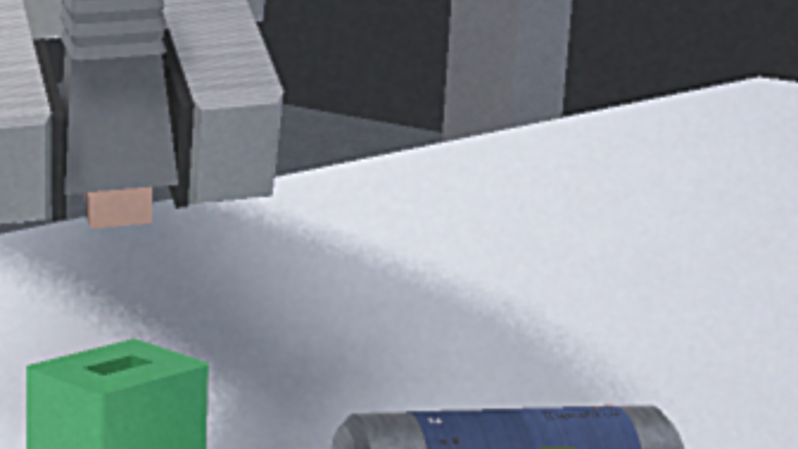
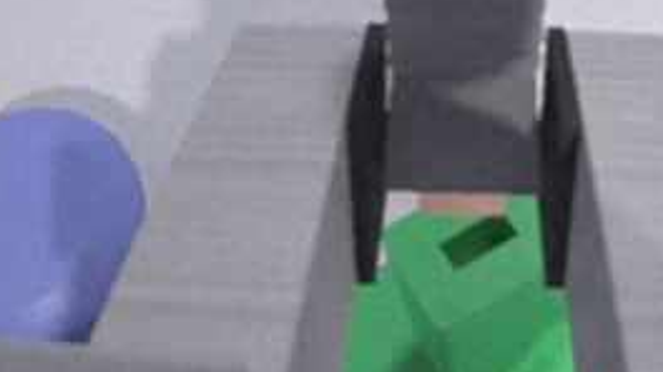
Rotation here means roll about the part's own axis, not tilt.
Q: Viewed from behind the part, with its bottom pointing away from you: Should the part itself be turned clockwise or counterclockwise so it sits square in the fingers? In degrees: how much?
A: 0.3° counterclockwise
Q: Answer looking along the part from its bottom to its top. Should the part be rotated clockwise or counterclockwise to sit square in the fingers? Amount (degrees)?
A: 0.3° clockwise
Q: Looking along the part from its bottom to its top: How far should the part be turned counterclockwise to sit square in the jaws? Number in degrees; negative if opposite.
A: -0.3
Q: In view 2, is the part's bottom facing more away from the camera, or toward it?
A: away
